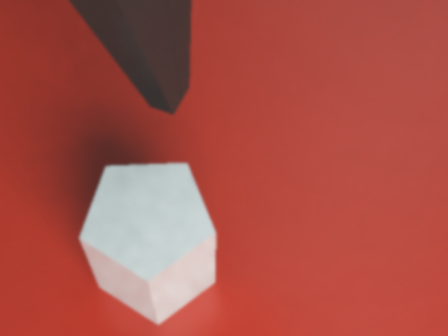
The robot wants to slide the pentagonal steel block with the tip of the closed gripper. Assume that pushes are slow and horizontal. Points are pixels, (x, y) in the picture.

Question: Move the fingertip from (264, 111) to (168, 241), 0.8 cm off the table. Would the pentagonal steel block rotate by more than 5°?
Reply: No.
